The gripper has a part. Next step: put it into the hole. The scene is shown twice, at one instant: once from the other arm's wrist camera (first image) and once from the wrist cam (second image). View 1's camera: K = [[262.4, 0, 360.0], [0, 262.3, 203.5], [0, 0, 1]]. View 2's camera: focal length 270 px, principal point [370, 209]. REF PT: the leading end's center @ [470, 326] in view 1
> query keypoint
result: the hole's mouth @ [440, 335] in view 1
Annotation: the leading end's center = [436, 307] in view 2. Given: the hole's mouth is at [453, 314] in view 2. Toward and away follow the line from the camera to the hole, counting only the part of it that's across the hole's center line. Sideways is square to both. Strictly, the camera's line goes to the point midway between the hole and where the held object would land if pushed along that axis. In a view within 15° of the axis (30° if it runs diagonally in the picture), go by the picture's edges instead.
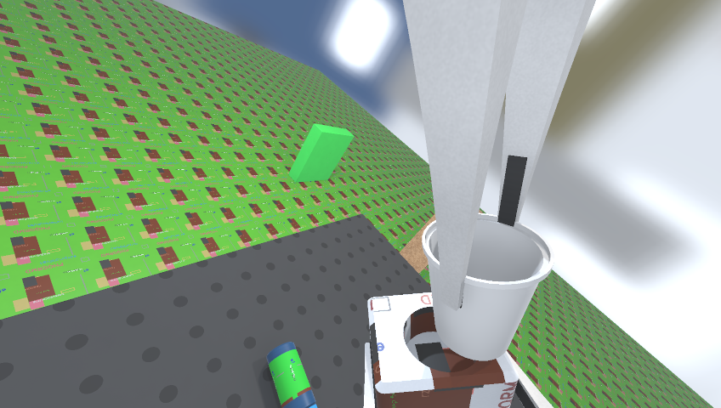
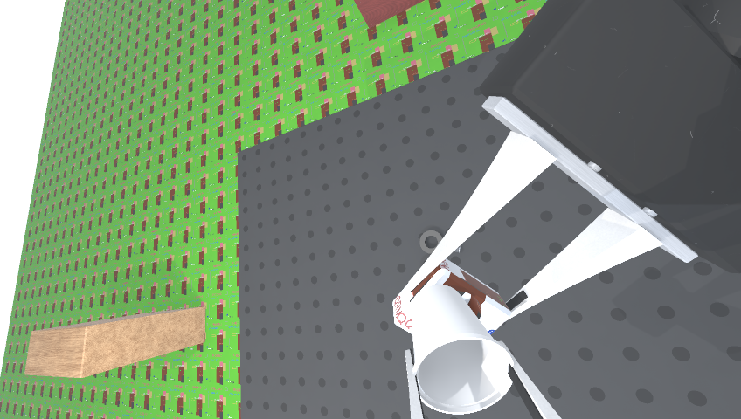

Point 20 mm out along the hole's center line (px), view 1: [443, 300]
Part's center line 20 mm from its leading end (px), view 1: [475, 291]
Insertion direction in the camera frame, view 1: [0.07, 0.90, 0.43]
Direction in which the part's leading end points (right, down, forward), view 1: [0.10, 0.89, 0.45]
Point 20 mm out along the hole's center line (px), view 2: [464, 340]
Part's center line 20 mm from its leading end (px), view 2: [447, 333]
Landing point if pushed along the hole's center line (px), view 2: [435, 303]
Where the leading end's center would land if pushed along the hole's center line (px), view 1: [470, 331]
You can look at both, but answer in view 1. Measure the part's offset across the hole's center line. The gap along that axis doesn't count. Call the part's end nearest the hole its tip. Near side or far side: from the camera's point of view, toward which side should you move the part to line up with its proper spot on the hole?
Near side
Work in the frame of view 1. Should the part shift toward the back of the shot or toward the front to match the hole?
Toward the front
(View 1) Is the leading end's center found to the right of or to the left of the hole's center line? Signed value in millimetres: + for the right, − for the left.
11.4
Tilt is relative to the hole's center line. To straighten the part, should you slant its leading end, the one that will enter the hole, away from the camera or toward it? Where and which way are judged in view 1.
toward
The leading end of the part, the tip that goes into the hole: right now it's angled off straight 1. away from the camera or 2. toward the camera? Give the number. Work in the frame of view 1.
1
